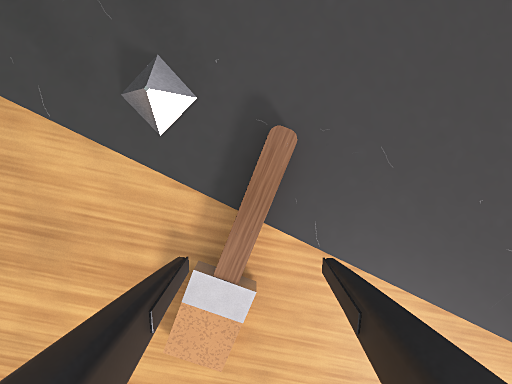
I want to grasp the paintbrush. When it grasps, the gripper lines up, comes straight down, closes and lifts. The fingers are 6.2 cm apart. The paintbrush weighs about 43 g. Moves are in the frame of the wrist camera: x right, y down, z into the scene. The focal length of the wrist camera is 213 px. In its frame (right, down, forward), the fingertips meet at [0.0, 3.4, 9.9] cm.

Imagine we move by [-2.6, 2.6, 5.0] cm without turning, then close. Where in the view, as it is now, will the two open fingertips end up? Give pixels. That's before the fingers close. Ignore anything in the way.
[174, 276] and [263, 277]

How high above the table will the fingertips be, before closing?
0.9 cm

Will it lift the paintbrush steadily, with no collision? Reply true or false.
true

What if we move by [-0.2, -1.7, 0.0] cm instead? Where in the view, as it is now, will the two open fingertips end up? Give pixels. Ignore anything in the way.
[184, 226] and [317, 227]

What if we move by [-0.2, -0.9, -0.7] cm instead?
[179, 248] and [322, 249]

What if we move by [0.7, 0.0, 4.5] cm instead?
[220, 241] and [311, 242]

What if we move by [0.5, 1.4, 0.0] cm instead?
[198, 294] and [331, 295]
